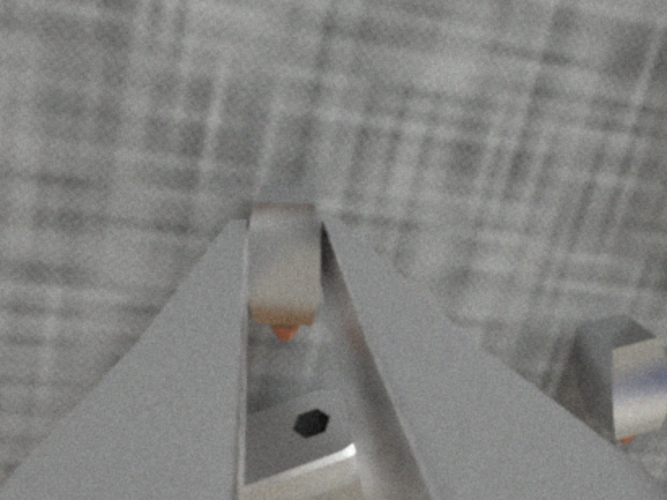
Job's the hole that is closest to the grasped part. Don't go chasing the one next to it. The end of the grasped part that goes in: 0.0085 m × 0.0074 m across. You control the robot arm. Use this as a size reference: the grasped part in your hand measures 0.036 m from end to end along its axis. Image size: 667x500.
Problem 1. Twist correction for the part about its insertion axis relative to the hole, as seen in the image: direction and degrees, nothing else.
counterclockwise 15°
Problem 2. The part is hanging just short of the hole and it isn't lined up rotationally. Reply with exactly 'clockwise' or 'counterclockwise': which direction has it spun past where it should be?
clockwise
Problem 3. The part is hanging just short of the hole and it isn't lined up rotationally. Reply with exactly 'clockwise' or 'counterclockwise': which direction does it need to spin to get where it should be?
counterclockwise
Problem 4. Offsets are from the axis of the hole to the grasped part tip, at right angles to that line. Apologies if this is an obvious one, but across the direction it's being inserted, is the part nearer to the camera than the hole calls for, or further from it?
further
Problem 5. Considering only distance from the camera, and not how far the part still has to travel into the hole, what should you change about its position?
Move it closer to the camera
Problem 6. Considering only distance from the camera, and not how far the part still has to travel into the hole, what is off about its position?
It is too far from the camera
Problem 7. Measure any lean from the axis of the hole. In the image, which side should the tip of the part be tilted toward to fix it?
Right
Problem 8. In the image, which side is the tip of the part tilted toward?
Left
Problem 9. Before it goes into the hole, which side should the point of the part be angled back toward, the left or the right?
It should be angled back toward the right.
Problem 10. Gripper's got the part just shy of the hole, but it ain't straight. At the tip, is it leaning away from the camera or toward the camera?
Toward
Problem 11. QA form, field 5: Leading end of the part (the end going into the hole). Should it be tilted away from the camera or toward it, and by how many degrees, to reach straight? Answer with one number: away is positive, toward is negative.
2°
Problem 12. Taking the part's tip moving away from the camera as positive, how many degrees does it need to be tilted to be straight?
2°
